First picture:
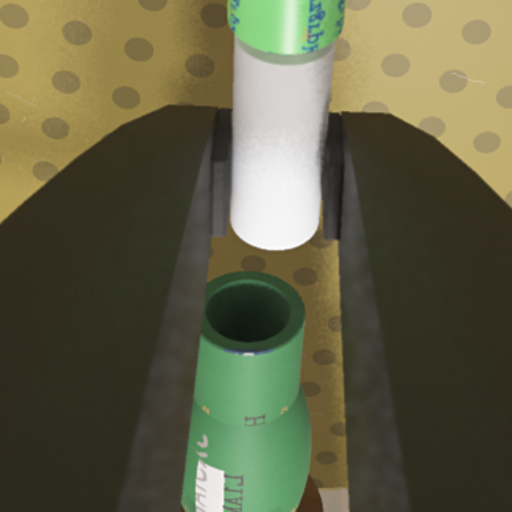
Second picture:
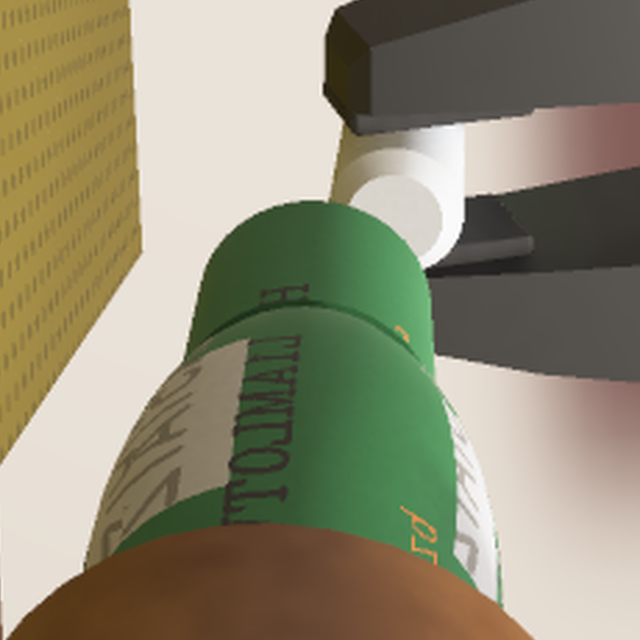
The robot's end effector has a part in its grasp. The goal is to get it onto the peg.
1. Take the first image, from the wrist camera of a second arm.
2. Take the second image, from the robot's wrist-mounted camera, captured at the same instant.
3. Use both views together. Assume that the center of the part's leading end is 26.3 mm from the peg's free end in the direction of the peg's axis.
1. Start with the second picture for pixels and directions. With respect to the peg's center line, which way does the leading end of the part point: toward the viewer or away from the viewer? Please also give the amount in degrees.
away, 0.4°
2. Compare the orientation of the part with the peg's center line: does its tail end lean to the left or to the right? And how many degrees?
right, 2.6°
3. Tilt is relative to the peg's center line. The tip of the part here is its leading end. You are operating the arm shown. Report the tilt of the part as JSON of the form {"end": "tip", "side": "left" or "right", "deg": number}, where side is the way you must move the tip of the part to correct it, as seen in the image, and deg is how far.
{"end": "tip", "side": "right", "deg": 2.6}
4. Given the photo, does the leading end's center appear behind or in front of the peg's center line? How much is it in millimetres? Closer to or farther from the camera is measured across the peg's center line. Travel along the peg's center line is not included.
in front, 3 mm
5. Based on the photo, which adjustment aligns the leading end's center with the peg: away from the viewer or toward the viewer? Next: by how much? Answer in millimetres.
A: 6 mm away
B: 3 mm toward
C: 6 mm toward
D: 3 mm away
D
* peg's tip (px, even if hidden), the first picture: (274, 226)
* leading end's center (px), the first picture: (248, 310)
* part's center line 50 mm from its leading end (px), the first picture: (240, 486)
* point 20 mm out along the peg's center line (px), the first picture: (269, 312)
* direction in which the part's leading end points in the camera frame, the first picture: [0.08, -0.77, -0.63]
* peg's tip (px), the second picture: (394, 219)
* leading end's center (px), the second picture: (314, 306)
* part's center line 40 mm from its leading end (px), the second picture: (291, 591)
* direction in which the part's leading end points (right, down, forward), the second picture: [0.06, -0.30, 0.95]
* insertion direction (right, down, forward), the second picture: [0.11, -0.30, 0.95]
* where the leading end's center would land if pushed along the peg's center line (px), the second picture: (336, 186)
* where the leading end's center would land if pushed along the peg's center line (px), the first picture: (252, 199)
